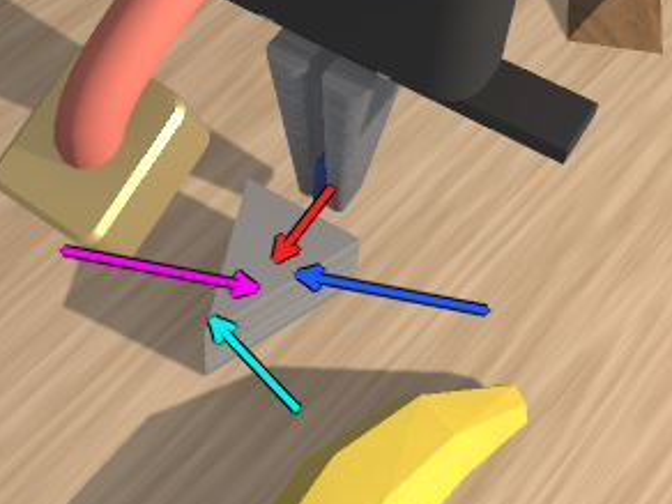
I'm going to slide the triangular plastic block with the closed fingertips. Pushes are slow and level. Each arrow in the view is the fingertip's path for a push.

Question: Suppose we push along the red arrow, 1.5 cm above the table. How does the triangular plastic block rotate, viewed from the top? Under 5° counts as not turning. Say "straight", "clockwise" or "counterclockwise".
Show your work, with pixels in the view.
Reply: The push goes from (330, 188) to (276, 258).
In the view, it goes mostly down.
The center of mass is at (270, 271). Projected to the push's height, it's at (270, 265).
The push's line passes through the center of mass.
Pushing down, through the center of mass, slides it with almost no turn.
Answer: straight
